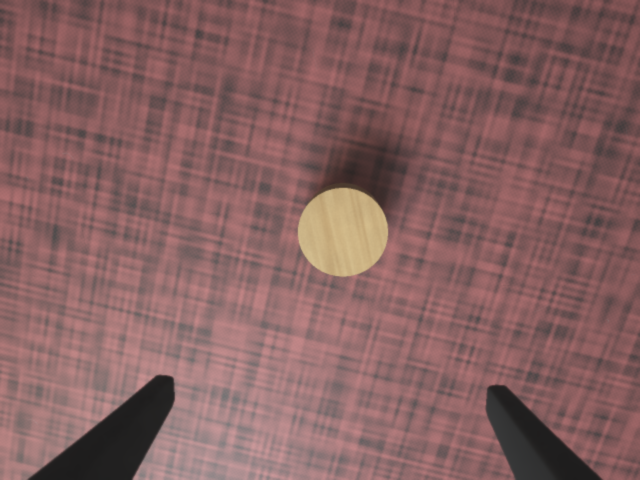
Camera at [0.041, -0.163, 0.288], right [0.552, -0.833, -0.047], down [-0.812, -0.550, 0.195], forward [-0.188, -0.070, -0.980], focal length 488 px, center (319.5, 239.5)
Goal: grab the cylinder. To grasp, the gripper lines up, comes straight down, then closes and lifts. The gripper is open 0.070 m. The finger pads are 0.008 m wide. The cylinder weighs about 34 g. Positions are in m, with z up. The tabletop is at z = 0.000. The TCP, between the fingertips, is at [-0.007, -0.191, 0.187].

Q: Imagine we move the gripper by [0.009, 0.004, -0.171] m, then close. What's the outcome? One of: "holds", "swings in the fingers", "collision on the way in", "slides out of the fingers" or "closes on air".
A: holds
